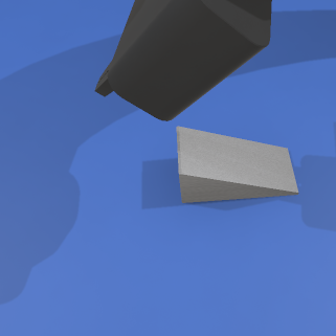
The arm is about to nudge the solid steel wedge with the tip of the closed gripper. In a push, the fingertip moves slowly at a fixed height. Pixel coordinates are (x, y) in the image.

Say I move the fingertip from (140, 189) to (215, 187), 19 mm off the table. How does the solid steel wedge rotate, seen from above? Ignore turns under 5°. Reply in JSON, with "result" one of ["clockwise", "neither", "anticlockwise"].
{"result": "anticlockwise"}
